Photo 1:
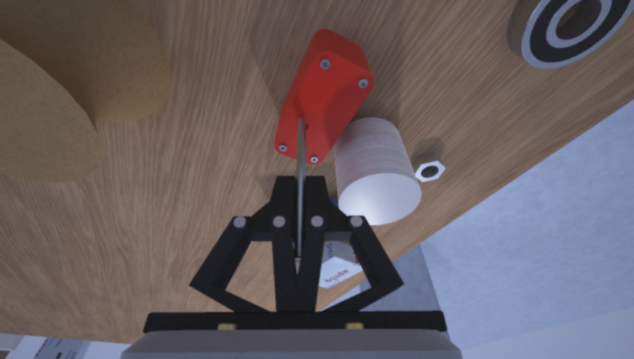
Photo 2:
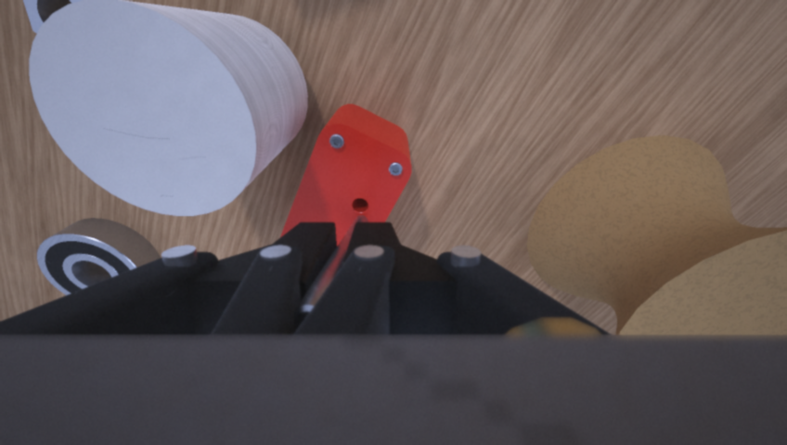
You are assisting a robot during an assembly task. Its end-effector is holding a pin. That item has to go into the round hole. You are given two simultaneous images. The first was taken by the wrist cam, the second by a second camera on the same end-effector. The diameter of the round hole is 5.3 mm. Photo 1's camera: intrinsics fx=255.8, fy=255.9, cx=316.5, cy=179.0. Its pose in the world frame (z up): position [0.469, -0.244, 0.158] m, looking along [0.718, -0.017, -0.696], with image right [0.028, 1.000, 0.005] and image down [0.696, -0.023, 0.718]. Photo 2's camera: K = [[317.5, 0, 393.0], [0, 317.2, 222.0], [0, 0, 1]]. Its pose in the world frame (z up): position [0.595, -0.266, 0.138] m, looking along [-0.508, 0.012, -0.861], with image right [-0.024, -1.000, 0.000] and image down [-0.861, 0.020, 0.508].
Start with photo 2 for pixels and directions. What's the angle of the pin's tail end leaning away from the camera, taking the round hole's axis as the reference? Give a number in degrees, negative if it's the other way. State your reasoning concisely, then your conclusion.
Tip at (361, 221)
50 mm back along its center line: (333, 273)
If it were straight, that would be at (340, 345)
The difference has a component of 58.9 px closer to the camera
At about 3.67 px/mm, that's 58.9 / 3.67 = 16.0 mm
Its tail end leans asin(16.0 / 50) = 19° that way, so its tip points farther from the camera
=> -19
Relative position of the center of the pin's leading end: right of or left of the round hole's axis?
Right
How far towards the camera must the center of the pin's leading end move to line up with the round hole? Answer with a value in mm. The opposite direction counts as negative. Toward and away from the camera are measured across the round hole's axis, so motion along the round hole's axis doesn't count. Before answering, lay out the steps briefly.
Photo 2: tip at (361, 221), round hole at (360, 205)
Photo 1: tip at (301, 119), round hole at (303, 127)
Let g be the gap along the axis, d the offset away from photo 2's camera, and s the offset to the right in photo 2
s ≈ 1.4 mm
In photo 2 it looks 5.0 mm out along the axis: 0.47 g + 0.88 d - 0.01 s = 5.0
In photo 1 it looks -3.7 mm out along the axis: 0.57 g - 0.82 d - 0.1 s = -3.7
Solving: g = 1.1 mm, d = 5.1 mm
=> 5.1
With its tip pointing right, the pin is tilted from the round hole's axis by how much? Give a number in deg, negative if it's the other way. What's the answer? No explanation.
4
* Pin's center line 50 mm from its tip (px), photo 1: (300, 214)
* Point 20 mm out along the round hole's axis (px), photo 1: (301, 151)
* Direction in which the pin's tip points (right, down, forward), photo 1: [-0.01, -0.91, 0.42]
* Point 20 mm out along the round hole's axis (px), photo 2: (353, 238)
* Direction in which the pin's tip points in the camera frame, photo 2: [0.00, -0.20, 0.98]
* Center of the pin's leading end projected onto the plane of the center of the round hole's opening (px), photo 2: (361, 219)
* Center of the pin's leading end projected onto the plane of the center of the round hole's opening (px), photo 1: (302, 118)
